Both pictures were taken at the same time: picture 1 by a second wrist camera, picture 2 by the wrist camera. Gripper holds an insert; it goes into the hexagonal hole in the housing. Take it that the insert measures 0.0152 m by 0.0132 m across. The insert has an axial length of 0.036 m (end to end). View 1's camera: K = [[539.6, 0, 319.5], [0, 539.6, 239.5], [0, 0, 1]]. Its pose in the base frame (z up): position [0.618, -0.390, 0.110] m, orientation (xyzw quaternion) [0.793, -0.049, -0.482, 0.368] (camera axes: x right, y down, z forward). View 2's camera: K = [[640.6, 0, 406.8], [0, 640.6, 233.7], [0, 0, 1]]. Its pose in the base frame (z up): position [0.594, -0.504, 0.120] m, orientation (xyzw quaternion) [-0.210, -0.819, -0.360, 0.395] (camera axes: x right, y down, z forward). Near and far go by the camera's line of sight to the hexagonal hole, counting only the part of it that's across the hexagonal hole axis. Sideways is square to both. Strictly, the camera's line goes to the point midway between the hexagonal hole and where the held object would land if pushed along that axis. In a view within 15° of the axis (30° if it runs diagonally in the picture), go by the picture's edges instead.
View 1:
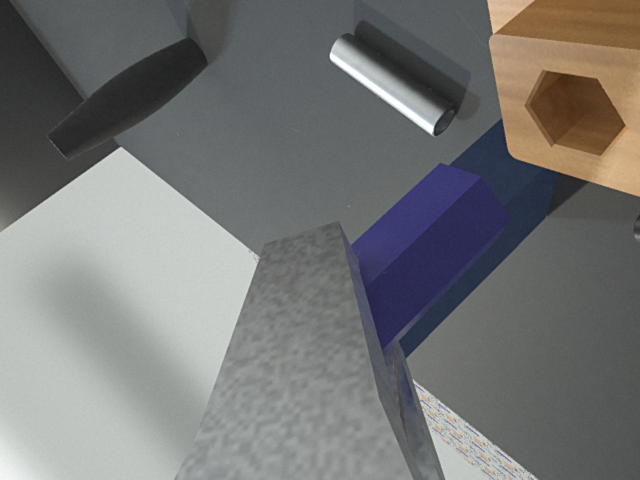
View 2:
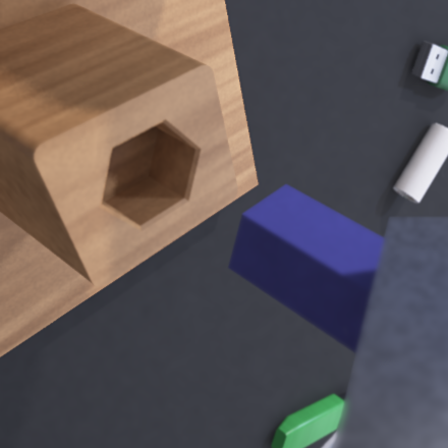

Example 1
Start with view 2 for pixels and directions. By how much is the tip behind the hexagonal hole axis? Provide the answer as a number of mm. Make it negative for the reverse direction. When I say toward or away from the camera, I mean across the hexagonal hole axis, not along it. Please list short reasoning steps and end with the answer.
View 2: tip at (271, 236), hexagonal hole at (153, 176)
View 1: tip at (468, 202), hexagonal hole at (572, 116)
Let g be the gap along the axis, d the offset away from view 2's camera, and s the offset downward in view 2
s ≈ -1.5 mm
In view 2 it looks 16.6 mm out along the axis: 0.69 g + 0.73 d + 0.01 s = 16.6
In view 1 it looks 18.2 mm out along the axis: 0.75 g - 0.2 d - 0.63 s = 18.2
Solving: g = 23.2 mm, d = 0.8 mm
=> 0.8
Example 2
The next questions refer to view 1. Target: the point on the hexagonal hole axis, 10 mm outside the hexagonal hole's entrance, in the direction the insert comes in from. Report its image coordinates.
(533, 152)
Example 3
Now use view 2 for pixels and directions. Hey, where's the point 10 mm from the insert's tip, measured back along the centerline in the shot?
(325, 269)
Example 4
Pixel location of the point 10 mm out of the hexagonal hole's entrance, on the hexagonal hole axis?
(197, 203)
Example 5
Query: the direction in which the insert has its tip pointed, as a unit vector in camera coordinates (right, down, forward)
[-0.79, -0.42, 0.44]
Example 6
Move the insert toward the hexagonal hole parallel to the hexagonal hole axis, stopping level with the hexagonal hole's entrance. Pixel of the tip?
(162, 170)
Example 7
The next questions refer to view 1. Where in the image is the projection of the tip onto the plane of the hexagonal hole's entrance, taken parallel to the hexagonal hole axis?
(562, 114)
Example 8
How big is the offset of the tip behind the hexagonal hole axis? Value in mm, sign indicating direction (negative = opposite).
1.2
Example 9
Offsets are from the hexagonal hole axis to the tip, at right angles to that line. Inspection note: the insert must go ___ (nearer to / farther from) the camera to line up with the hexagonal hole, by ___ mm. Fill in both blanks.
Nearer to, 1.2 mm
